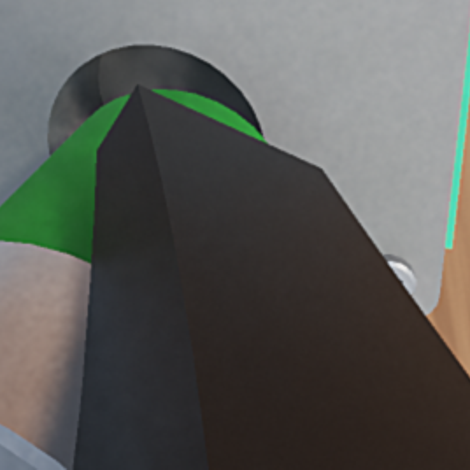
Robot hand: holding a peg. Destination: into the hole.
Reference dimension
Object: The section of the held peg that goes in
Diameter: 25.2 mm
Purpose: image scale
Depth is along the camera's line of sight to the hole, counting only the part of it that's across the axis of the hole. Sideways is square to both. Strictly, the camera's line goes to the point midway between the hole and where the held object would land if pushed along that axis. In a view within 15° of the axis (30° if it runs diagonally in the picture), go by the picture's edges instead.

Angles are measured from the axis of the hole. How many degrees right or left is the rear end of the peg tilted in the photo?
4° left.
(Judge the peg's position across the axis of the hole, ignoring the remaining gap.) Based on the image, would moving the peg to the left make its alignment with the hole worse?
No
